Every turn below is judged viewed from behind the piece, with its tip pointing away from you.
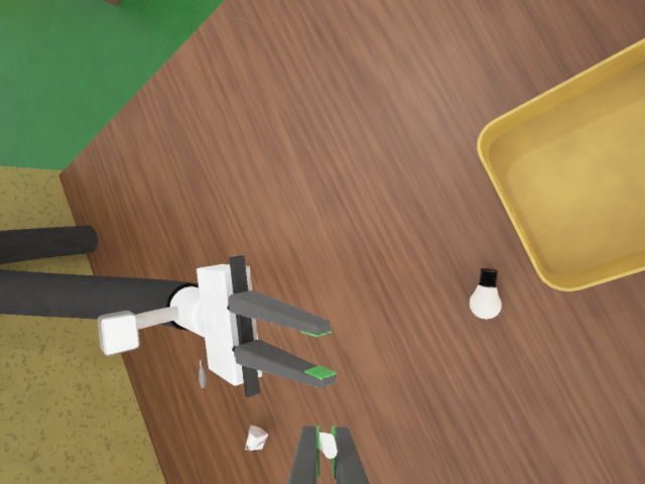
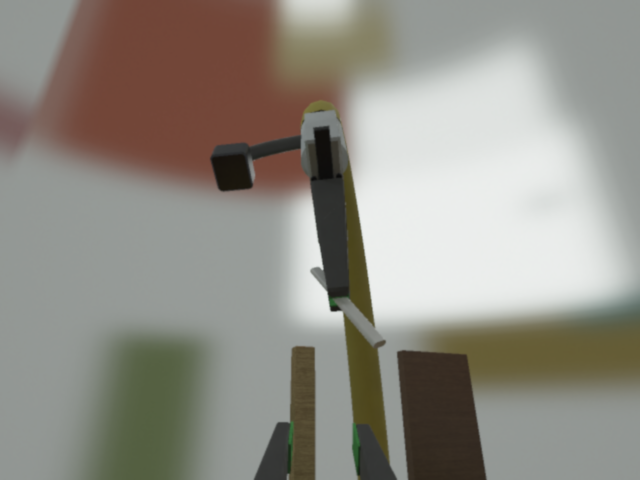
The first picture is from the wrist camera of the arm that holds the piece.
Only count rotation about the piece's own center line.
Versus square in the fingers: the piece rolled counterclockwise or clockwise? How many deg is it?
14 deg counterclockwise
